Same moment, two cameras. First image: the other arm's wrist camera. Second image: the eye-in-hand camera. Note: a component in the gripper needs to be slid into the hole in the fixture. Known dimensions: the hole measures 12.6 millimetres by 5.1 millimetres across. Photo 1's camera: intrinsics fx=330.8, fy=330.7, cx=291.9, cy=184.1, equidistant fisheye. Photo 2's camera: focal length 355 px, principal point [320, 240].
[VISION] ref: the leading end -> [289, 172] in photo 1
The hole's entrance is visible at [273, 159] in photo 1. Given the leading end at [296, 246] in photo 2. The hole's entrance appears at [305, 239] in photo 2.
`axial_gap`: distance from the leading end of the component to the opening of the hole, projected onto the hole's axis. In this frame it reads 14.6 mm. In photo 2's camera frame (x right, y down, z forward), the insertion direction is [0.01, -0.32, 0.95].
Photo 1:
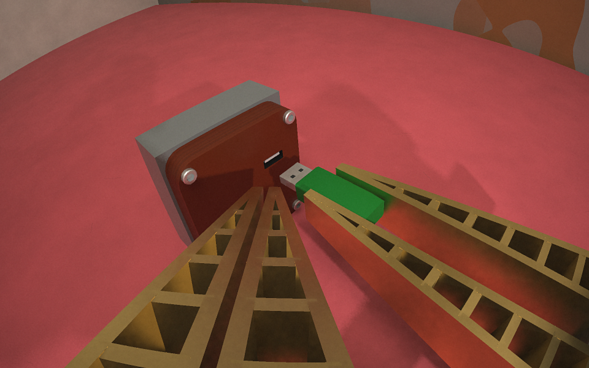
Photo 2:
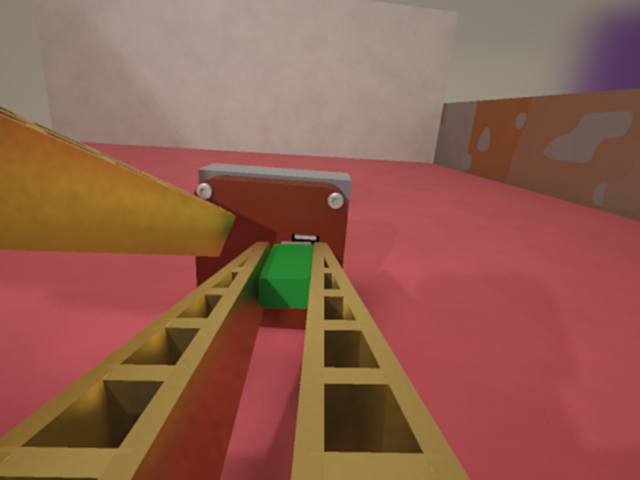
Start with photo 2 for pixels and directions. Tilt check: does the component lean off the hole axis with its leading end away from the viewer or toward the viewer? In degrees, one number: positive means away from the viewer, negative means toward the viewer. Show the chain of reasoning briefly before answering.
If it were straight, the component would be seen about 20° from end-on
It's seen about 17° from end-on
Its tail end leans 20 - 17 = 3° toward the viewer, so its leading end points away from the viewer
Answer: 3

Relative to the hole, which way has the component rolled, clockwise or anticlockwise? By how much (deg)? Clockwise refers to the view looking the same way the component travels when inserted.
anticlockwise, 4 deg

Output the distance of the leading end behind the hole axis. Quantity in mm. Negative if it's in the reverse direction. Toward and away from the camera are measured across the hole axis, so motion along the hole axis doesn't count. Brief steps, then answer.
Photo 2: leading end at [296, 246], hole at [305, 239]
Photo 1: leading end at [289, 172], hole at [273, 159]
Let g be the gap along the axis, d the offset away from photo 2's camera, and s the offset to the right in photo 2
s ≈ -3.3 mm
In photo 2 it looks 3.4 mm out along the axis: 0.32 g + 0.95 d + 0.03 s = 3.4
In photo 1 it looks 9.3 mm out along the axis: 0.78 g + 0.45 d + 0.44 s = 9.3
Solving: g = 14.5 mm, d = -1.2 mm
Answer: -1.2

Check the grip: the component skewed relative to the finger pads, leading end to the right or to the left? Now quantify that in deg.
0 deg
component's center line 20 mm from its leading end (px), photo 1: [321, 189]
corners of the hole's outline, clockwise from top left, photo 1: [263, 161], [282, 149], [283, 157], [264, 169]
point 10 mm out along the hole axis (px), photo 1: [287, 167]
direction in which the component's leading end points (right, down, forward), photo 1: [-0.69, -0.40, 0.60]
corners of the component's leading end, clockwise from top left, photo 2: [281, 241], [310, 241], [310, 252], [281, 251]
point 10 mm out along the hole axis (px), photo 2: [304, 247]
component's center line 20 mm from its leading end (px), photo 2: [292, 262]
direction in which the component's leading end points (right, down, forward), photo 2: [0.00, -0.26, 0.97]
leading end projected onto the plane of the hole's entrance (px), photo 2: [298, 236]
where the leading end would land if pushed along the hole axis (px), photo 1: [268, 159]

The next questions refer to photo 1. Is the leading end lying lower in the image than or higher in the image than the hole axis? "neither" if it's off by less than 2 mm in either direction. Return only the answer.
neither

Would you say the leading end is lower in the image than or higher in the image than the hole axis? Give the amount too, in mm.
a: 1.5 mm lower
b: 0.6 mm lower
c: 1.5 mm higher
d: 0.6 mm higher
a

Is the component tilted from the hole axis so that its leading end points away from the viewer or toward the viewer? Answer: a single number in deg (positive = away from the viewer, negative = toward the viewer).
3

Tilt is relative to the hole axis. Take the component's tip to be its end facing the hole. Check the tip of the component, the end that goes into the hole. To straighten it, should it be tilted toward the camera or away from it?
Toward the camera
